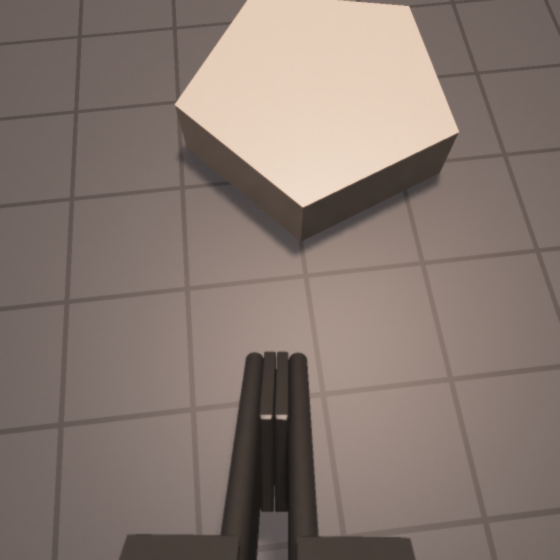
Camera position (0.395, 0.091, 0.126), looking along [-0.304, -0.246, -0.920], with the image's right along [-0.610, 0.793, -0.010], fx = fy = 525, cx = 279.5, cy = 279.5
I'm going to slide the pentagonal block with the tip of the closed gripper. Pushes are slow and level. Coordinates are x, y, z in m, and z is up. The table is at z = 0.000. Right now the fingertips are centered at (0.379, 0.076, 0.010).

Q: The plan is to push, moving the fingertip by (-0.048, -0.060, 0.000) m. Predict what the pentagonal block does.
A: It slides, and turns clockwise by about 25° (seen from above).
